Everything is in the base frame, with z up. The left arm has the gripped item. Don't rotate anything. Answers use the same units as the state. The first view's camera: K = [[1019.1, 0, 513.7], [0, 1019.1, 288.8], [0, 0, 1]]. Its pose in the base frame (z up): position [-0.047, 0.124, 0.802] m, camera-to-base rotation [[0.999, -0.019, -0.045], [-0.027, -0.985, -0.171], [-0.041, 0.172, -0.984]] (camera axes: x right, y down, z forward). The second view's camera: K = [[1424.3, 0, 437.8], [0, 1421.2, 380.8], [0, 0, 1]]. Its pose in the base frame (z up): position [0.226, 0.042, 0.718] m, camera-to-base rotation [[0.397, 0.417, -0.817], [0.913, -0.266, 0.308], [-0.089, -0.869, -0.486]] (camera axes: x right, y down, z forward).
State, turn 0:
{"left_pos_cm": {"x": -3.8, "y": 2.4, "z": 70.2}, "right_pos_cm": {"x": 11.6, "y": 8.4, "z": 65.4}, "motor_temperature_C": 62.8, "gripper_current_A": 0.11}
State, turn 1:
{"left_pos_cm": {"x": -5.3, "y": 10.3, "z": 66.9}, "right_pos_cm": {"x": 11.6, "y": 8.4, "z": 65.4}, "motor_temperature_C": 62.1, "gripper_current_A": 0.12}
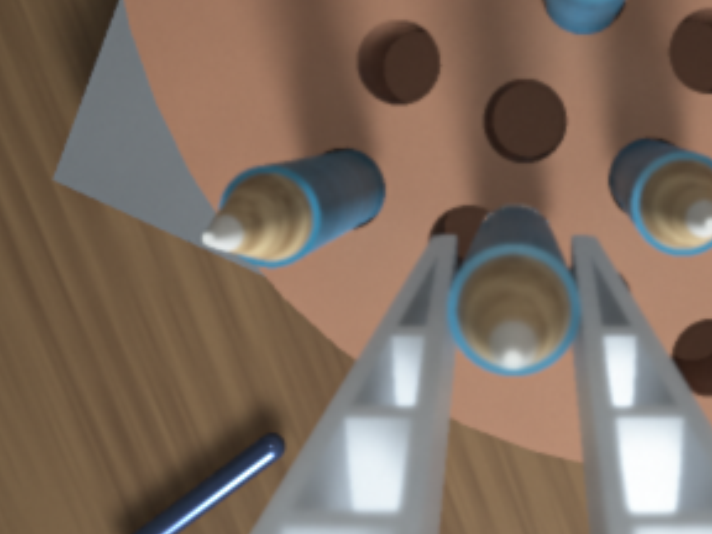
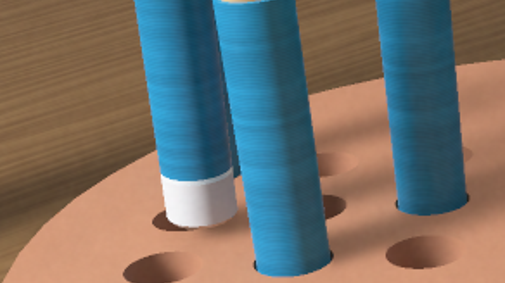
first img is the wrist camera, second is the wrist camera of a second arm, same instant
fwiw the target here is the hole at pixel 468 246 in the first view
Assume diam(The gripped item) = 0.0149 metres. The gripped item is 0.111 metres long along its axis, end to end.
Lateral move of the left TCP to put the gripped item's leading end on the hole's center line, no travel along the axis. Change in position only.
{"x": -0.9, "y": -0.1, "z": 0.0}

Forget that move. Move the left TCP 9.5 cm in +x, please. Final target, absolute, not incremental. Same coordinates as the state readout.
{"x": 4.2, "y": 10.3, "z": 66.9}
